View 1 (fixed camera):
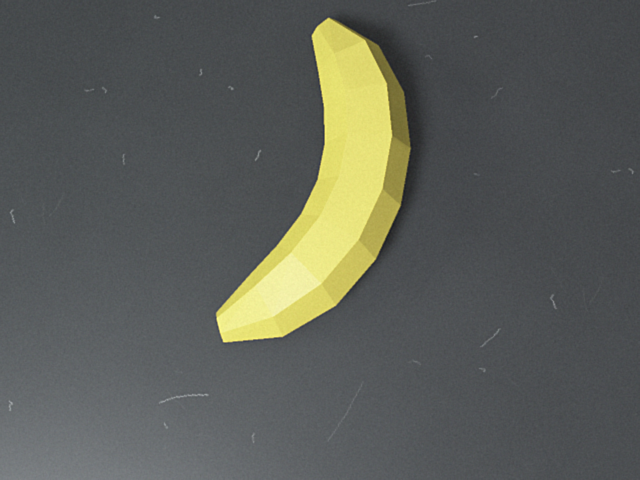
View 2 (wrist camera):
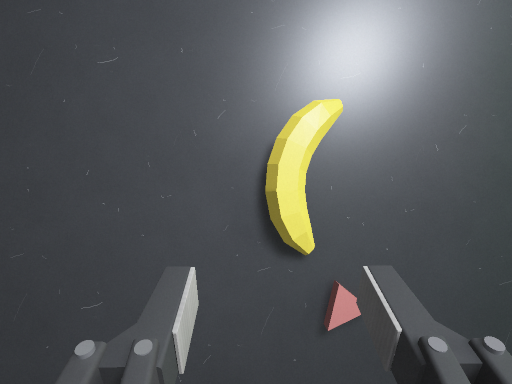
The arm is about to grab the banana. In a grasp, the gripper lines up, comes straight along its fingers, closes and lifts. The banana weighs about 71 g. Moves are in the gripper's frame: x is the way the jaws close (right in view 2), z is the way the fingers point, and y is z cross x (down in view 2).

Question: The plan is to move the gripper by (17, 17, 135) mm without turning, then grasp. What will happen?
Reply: It's held firmly, and lifts cleanly.

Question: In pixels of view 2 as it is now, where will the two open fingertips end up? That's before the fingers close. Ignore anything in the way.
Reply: (246, 187) and (322, 187)

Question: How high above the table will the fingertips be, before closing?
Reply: 13 mm
